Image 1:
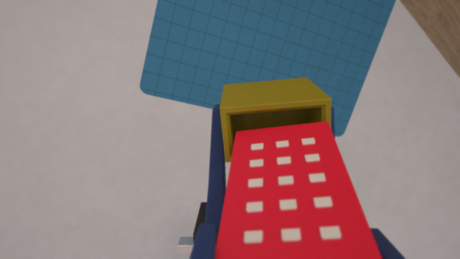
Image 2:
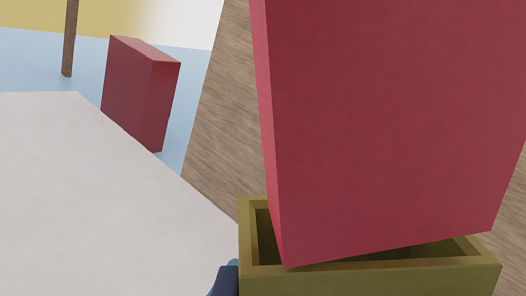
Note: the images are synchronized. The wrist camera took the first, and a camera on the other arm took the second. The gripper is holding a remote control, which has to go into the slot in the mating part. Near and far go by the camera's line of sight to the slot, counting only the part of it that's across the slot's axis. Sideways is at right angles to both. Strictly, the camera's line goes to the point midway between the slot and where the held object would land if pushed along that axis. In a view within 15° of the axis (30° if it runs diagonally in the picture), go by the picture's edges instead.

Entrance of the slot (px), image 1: (276, 132)
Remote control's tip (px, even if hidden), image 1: (282, 142)
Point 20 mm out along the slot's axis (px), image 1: (282, 148)
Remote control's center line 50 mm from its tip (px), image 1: (290, 219)
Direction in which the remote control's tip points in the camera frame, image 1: [0.10, -0.48, 0.87]
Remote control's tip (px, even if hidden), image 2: (370, 220)
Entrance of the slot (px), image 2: (352, 224)
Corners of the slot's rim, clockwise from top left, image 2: (254, 203), (423, 197), (470, 250), (259, 259)
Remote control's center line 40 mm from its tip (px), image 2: (393, 31)
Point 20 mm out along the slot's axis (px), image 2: (363, 145)
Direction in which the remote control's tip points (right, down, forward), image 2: [0.08, 0.83, 0.55]
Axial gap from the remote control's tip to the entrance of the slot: 3.9 mm
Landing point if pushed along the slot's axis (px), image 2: (367, 235)
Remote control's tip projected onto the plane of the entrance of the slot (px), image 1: (281, 139)
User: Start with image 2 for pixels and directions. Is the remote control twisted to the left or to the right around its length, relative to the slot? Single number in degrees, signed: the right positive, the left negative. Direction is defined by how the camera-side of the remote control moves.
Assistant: 5
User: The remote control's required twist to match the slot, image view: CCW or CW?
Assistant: CW
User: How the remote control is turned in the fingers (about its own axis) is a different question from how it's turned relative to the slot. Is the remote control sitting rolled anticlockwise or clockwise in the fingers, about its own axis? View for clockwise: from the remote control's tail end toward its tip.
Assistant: Anticlockwise
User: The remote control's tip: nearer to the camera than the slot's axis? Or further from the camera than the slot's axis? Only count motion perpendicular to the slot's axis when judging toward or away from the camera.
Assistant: Nearer
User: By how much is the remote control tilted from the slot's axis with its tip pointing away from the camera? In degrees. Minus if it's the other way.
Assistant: 10
